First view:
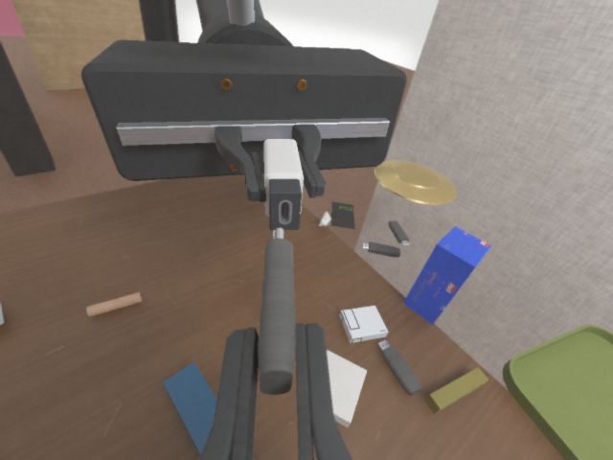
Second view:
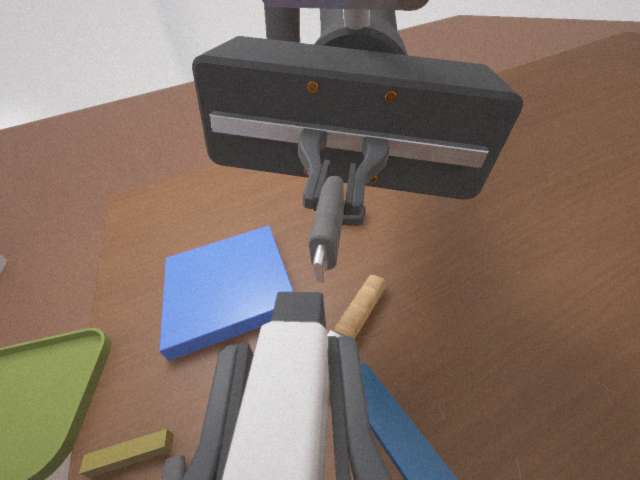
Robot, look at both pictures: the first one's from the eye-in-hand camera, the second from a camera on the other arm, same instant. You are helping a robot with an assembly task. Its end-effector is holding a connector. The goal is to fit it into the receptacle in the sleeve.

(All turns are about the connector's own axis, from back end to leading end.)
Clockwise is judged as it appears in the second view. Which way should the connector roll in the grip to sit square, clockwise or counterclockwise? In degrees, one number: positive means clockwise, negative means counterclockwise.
10

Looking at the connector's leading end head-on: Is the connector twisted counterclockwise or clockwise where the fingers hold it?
Counterclockwise
